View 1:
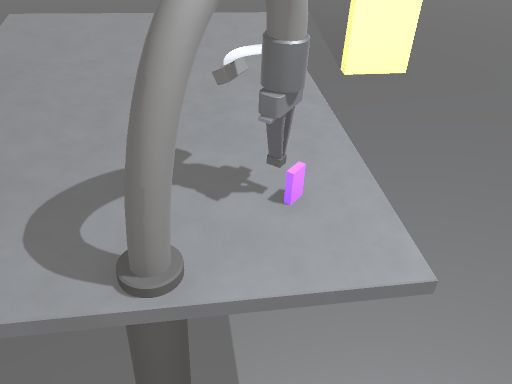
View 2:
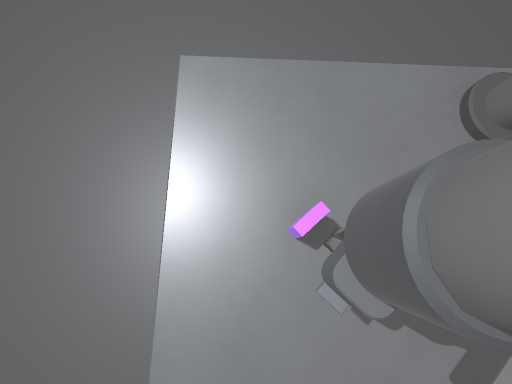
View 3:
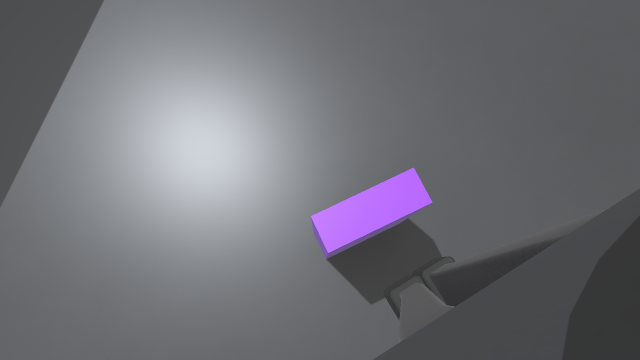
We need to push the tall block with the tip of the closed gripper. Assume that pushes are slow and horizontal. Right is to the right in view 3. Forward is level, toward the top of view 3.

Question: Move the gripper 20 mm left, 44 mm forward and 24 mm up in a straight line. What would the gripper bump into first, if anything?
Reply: Nothing
